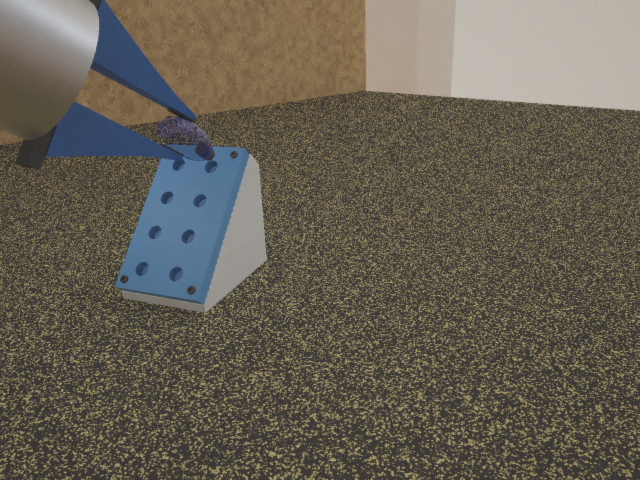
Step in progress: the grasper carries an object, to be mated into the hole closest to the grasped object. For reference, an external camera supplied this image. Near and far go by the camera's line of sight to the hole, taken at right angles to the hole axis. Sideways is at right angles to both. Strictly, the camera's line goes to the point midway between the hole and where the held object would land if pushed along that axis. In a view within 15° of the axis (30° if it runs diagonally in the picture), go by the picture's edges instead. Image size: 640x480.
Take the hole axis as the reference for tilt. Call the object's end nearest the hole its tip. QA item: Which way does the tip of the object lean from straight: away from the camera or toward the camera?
The tip leans 5° away from the camera.
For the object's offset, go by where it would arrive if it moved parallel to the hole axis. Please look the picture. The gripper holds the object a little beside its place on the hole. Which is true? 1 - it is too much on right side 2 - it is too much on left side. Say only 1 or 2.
1
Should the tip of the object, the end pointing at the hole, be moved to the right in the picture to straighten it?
No
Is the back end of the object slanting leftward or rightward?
It slants leftward.
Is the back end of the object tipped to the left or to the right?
left
